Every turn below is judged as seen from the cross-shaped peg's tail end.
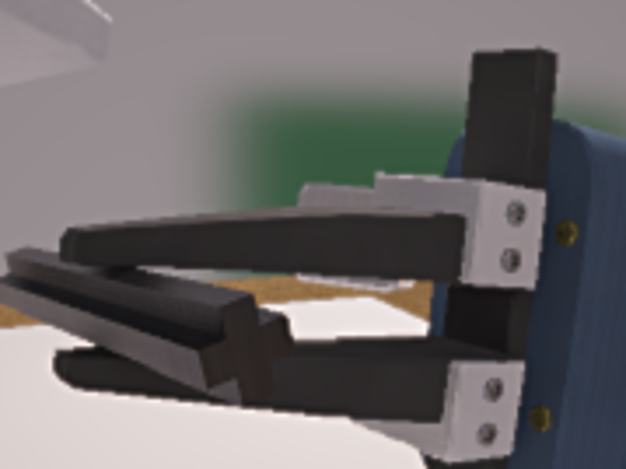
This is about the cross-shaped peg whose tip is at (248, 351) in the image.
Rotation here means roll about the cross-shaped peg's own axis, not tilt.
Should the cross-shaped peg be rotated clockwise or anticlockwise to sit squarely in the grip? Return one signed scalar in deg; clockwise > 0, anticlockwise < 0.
-20
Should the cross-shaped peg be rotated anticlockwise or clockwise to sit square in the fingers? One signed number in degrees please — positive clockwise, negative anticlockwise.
-20
